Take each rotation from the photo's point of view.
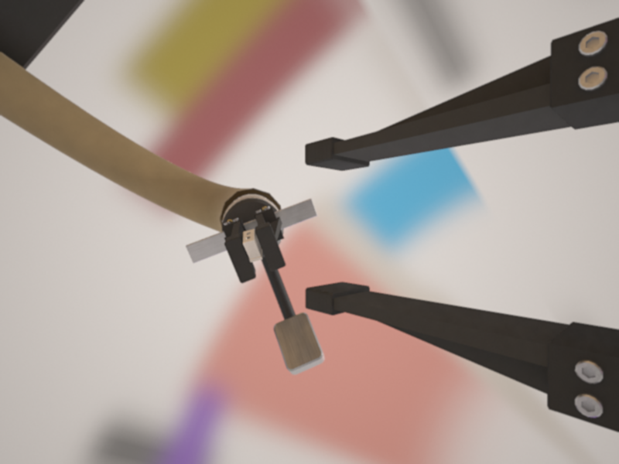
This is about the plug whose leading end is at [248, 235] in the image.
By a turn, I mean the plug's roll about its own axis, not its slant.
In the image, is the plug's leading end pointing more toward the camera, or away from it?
Toward
